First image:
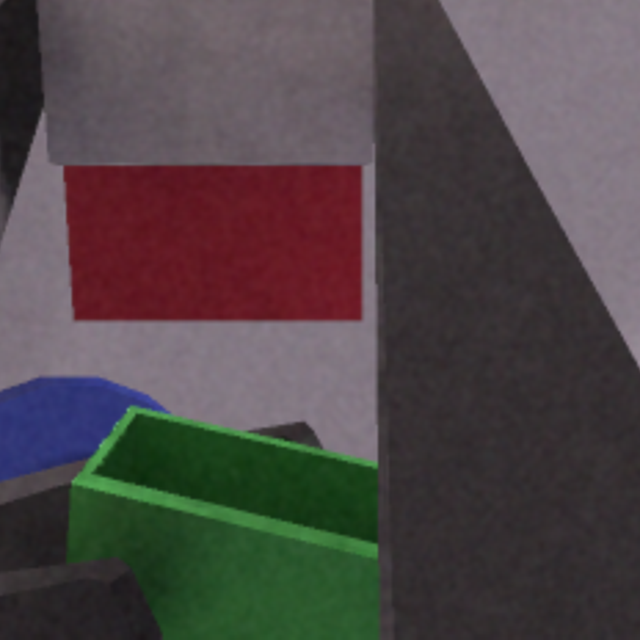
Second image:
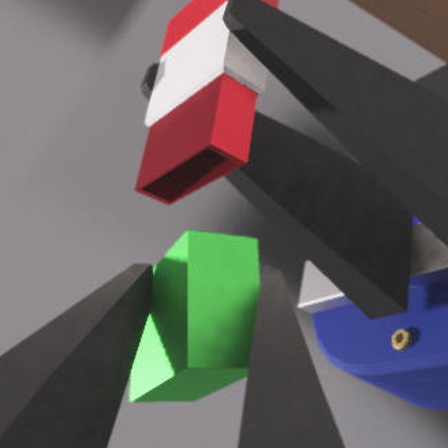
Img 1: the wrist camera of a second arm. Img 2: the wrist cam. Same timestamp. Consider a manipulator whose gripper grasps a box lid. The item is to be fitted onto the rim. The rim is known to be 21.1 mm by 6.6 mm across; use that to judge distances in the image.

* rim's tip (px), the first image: (223, 293)
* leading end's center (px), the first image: (256, 475)
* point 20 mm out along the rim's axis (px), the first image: (230, 513)
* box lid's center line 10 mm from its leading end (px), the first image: (246, 601)
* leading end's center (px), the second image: (191, 263)
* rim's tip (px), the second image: (187, 177)
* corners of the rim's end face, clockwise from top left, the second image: (134, 190), (210, 143), (247, 163), (168, 205)
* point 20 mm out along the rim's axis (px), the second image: (162, 303)
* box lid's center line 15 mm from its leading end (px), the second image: (191, 365)
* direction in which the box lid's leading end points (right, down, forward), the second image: [-0.09, -0.89, 0.46]
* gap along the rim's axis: 11.9 mm
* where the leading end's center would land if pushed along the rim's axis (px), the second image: (203, 194)
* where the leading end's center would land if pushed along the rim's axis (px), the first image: (252, 336)
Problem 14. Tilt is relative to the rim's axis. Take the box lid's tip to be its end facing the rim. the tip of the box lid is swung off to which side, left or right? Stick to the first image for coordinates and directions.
right
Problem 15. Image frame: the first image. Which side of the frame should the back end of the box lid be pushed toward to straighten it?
Right
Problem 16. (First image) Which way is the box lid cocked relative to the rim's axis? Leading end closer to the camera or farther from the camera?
farther
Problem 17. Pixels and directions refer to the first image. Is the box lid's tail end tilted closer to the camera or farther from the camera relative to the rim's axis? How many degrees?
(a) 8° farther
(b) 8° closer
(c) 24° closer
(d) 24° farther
b
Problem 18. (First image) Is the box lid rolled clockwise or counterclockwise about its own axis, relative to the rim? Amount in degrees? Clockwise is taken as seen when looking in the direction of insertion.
counterclockwise, 14°
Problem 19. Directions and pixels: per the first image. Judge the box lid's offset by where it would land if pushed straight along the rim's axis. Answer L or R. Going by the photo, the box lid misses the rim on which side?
R
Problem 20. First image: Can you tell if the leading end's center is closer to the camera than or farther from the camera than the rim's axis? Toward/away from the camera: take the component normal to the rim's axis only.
closer
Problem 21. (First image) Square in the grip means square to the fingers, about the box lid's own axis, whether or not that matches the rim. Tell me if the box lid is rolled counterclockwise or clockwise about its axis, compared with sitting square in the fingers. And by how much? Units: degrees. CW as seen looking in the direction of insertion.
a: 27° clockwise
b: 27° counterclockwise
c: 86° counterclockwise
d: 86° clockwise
a
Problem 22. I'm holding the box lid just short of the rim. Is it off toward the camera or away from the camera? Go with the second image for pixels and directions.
It's off away from the camera.
